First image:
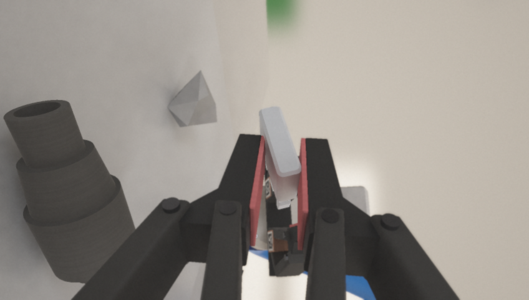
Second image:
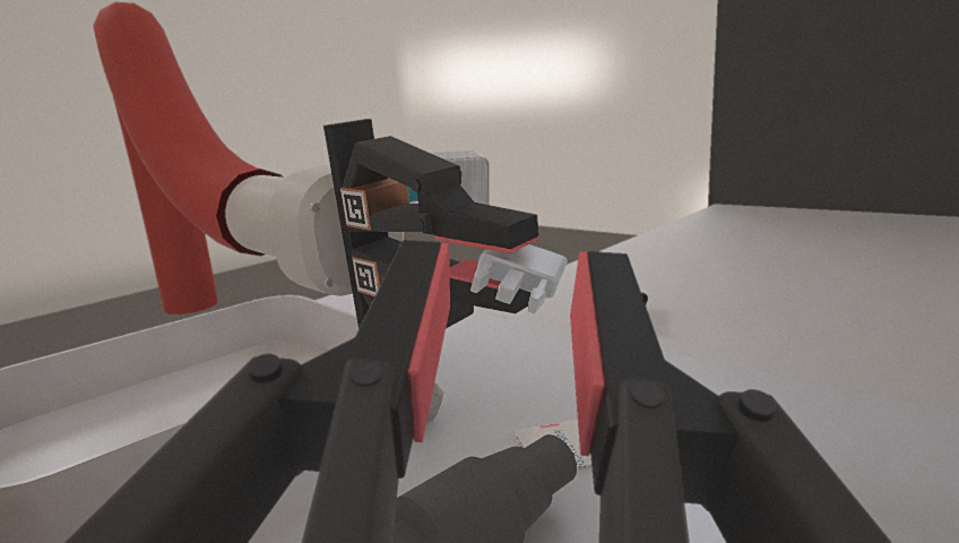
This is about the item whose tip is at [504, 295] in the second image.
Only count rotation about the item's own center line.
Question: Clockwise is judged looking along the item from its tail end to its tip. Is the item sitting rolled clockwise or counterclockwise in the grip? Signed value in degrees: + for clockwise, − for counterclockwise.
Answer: -19
